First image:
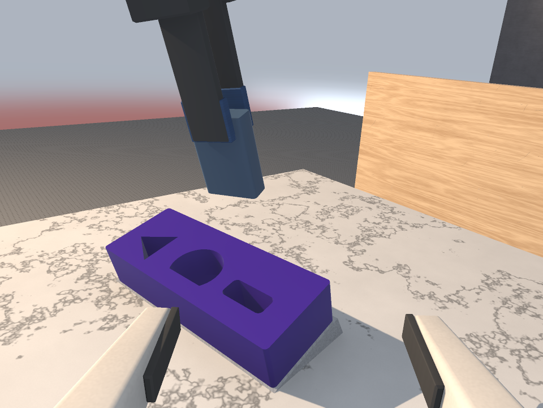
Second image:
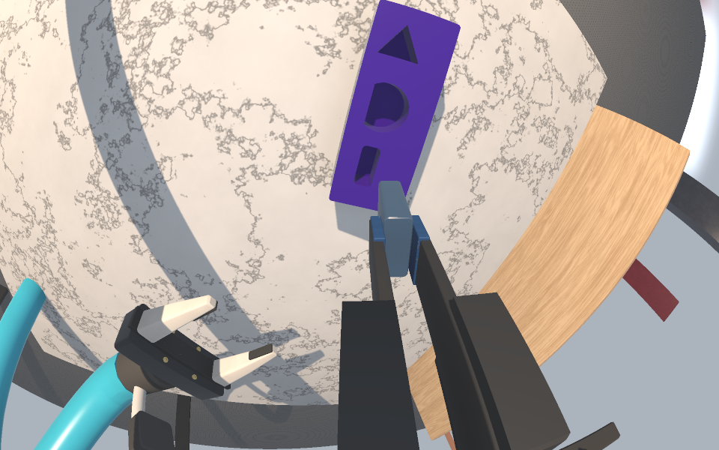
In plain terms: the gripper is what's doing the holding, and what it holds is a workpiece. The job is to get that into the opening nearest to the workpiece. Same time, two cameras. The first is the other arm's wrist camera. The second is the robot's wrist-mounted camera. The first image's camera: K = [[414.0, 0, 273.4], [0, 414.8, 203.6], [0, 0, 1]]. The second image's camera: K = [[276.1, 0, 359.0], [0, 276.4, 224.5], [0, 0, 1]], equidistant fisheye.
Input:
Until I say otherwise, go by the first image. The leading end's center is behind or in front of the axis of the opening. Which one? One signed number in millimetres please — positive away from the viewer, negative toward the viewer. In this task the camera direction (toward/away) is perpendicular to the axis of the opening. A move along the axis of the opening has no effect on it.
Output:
+9
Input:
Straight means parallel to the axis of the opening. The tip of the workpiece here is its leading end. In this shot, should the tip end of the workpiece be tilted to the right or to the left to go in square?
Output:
It should be tilted to the left.
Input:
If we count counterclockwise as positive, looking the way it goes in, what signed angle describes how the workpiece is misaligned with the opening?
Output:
14°
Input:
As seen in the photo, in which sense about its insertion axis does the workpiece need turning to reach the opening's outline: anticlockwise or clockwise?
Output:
clockwise
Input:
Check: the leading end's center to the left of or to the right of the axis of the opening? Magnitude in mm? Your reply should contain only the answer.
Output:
right, 7 mm
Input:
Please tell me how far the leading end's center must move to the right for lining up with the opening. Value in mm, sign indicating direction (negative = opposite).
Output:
-7
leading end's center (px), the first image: (236, 190)
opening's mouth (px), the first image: (247, 295)
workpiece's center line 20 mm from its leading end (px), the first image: (229, 161)
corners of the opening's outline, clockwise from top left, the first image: (220, 292), (236, 278), (275, 299), (259, 315)
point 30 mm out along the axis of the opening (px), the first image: (239, 262)
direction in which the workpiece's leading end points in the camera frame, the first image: [0.16, 0.83, 0.54]
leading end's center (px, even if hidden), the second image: (388, 206)
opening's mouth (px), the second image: (367, 166)
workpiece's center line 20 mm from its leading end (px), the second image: (391, 221)
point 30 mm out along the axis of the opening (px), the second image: (368, 178)
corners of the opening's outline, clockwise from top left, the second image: (363, 144), (381, 149), (370, 187), (352, 183)
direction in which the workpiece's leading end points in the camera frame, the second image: [0.02, -0.48, 0.88]
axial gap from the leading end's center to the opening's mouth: 77 mm
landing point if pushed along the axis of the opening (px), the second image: (379, 167)
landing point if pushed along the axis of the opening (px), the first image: (255, 284)
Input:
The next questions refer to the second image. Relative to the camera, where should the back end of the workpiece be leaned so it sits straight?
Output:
Away from the camera
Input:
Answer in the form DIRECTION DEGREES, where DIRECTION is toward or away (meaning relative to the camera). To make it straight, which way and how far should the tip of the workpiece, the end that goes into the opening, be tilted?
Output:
toward 2
